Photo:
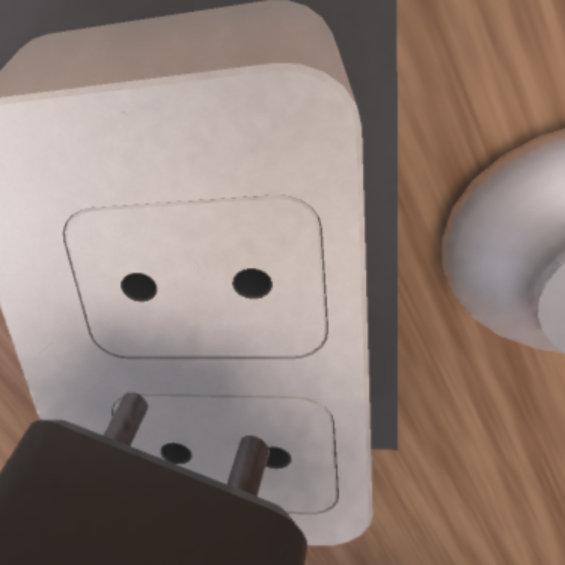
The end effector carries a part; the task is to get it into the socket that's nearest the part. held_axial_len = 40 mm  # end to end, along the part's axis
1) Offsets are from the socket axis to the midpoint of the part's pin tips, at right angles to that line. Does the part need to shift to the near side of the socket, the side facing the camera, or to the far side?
near
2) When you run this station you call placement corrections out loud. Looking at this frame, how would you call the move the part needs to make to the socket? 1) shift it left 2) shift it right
1
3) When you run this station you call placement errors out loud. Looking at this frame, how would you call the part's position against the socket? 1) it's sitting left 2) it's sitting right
2
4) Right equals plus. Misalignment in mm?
2 mm
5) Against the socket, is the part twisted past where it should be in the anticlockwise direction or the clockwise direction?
clockwise
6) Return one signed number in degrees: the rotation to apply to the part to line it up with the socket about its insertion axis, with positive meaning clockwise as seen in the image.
-12
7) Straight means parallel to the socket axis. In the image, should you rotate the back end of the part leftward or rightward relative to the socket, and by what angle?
Rightward, 13°
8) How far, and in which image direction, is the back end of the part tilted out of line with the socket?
13° to the left
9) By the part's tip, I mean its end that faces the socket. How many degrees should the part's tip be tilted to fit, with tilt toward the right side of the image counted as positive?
-13°
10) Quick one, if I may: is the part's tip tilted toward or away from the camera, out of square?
Toward
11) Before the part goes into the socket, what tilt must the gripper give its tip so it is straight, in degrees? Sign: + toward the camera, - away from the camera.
-3°
